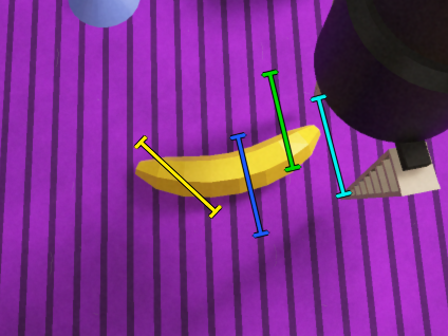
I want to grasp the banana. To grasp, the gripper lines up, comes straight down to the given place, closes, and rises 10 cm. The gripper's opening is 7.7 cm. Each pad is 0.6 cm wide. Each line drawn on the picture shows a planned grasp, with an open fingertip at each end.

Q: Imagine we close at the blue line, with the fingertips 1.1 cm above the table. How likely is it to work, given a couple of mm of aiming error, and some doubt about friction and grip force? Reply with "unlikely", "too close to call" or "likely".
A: likely
